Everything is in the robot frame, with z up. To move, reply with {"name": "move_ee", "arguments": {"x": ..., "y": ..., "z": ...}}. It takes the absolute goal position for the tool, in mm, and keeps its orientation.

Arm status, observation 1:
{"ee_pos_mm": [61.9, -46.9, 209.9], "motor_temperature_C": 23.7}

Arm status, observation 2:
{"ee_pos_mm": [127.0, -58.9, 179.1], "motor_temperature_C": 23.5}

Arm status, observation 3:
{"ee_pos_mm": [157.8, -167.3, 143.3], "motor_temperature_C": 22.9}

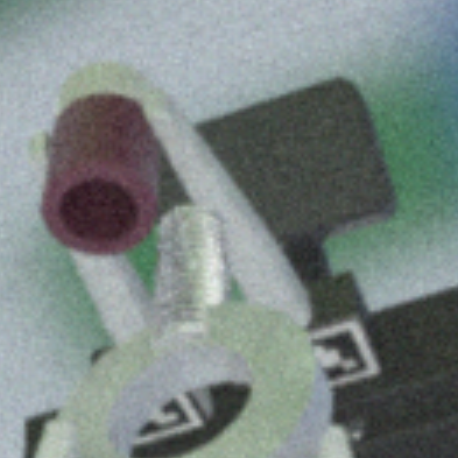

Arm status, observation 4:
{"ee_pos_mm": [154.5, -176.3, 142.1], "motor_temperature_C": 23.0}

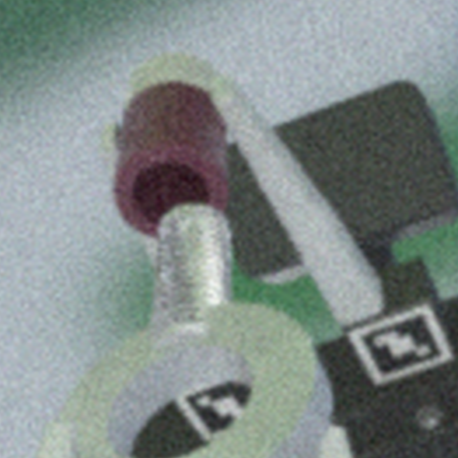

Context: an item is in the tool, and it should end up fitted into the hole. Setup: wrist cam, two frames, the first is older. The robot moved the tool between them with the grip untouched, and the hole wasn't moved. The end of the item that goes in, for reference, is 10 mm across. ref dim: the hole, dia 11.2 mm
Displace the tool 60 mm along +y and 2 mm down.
{"name": "move_ee", "arguments": {"x": 154.5, "y": -116.3, "z": 140.1}}

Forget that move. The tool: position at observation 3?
[157.8, -167.3, 143.3]

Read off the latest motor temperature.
23.0 C

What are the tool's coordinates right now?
[154.5, -176.3, 142.1]
